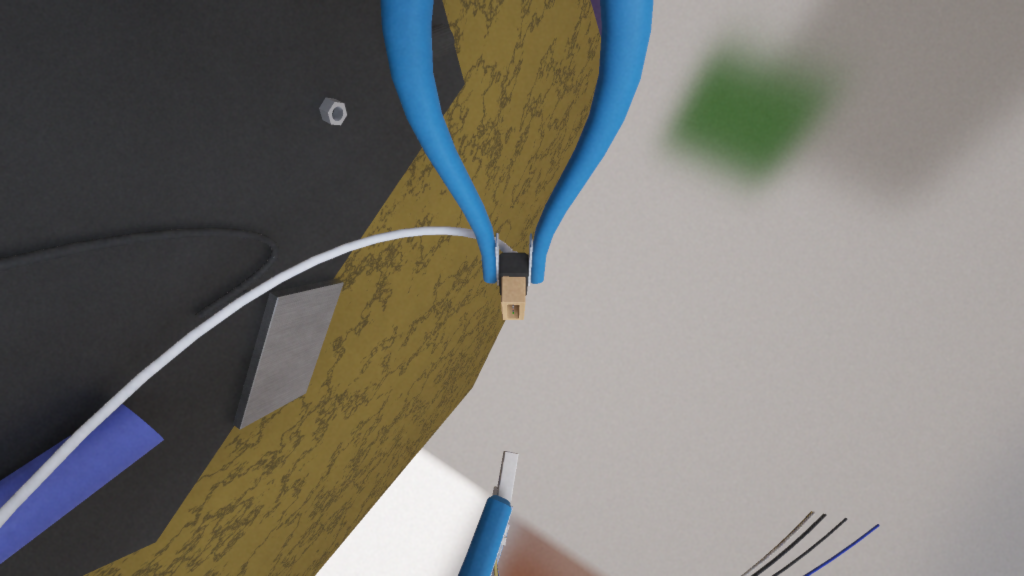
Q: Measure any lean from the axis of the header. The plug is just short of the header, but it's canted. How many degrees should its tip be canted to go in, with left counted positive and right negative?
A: +9.5°
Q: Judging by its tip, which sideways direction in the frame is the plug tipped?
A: Right
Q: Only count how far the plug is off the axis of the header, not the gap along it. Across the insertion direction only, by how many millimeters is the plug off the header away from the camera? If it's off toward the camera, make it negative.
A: -4 mm
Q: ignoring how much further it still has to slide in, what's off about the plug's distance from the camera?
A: it's too close
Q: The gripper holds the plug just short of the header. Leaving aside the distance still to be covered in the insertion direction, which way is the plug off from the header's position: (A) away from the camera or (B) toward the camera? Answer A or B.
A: B
